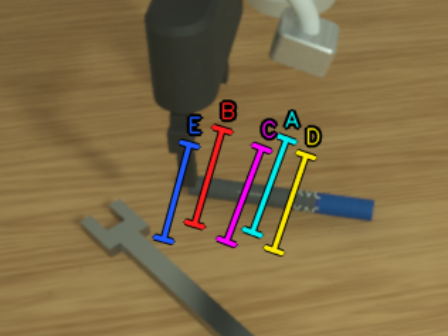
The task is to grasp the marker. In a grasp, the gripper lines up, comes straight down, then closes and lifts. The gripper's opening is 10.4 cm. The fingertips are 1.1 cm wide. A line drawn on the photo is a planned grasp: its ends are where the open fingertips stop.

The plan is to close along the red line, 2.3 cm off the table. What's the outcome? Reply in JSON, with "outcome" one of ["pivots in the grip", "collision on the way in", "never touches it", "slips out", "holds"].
{"outcome": "never touches it"}
